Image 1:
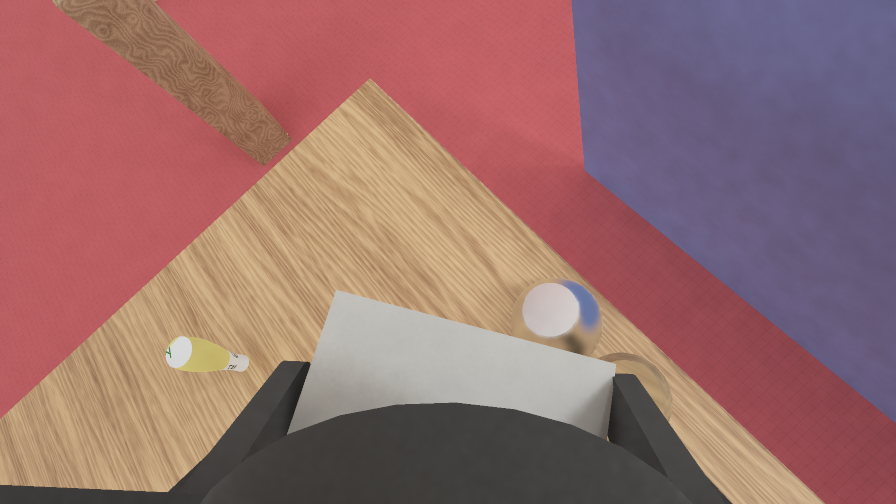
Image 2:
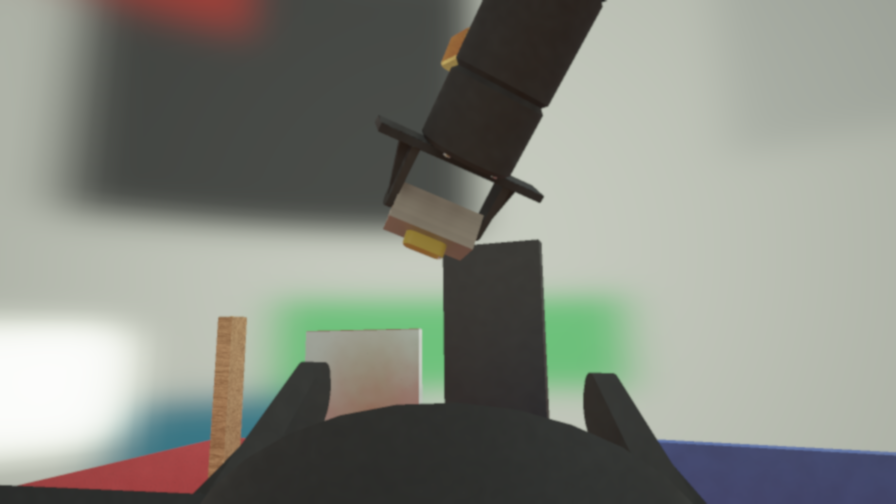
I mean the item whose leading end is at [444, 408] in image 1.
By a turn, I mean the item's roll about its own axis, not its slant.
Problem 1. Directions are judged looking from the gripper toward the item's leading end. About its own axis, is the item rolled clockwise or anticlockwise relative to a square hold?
Clockwise
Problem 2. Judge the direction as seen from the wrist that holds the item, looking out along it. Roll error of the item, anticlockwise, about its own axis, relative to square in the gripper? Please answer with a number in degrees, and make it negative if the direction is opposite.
-12
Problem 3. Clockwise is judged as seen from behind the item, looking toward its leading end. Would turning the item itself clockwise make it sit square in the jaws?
No
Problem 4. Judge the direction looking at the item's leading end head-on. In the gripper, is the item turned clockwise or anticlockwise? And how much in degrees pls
12° anticlockwise
